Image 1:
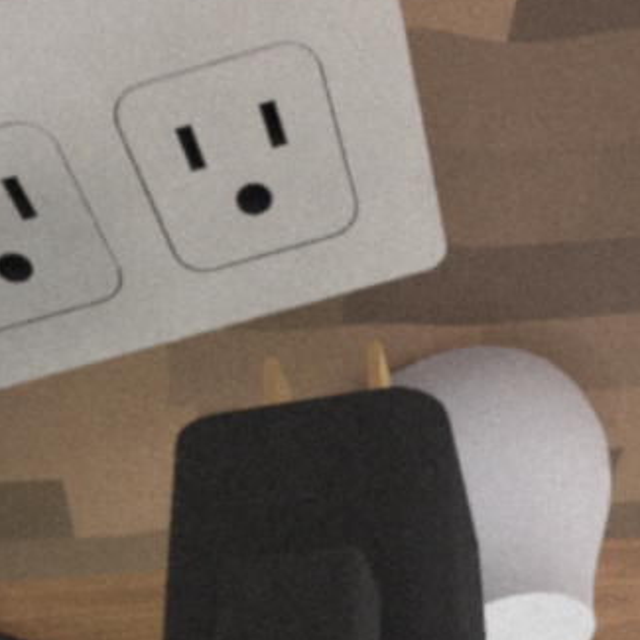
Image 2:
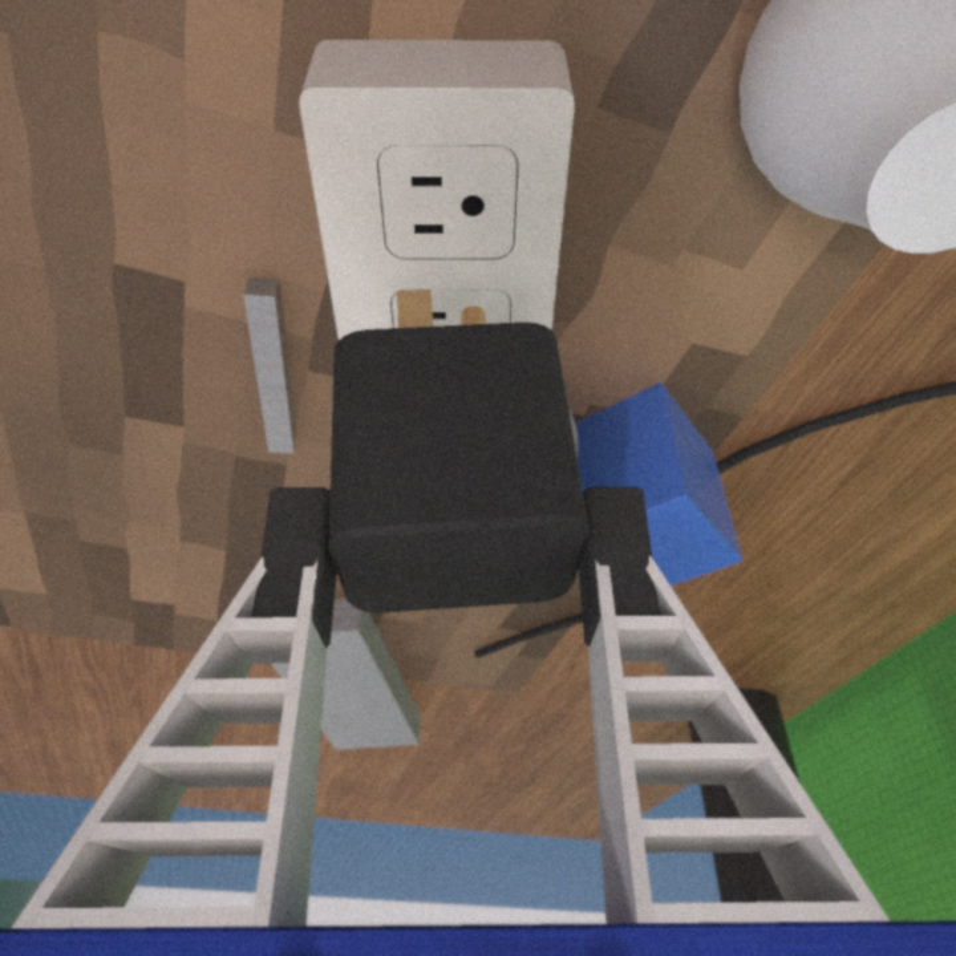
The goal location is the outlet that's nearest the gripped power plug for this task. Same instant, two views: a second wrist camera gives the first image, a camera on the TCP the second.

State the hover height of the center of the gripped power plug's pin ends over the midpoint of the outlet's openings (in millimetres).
51 mm
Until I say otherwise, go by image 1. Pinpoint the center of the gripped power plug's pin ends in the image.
(337, 391)
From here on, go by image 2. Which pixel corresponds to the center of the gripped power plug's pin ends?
(442, 314)
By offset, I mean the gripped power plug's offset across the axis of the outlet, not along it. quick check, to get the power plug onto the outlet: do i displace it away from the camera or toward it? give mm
away from the camera, 8 mm
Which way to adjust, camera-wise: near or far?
Far.
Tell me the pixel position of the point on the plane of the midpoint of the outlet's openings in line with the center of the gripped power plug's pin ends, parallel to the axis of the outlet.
(446, 176)
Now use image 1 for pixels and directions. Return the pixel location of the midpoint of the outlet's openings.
(242, 166)
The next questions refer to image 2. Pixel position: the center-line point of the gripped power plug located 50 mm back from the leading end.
(458, 545)
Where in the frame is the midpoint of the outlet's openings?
(448, 205)
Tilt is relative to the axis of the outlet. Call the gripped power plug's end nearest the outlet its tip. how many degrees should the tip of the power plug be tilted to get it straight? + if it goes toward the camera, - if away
-8°
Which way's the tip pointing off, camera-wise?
Toward the camera.
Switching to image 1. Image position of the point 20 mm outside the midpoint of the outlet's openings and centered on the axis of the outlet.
(255, 251)
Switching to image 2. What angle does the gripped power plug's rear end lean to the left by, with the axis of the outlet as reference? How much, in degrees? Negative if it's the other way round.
-4
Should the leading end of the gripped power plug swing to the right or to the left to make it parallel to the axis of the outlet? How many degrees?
right, 4 degrees
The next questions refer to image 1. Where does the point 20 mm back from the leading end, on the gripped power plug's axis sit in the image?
(339, 523)
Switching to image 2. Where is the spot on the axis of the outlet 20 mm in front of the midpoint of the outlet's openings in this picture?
(447, 253)
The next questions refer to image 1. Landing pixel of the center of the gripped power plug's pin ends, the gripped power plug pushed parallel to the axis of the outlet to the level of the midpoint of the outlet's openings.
(290, 151)
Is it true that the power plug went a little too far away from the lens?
No
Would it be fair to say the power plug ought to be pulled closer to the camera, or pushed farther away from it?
pushed
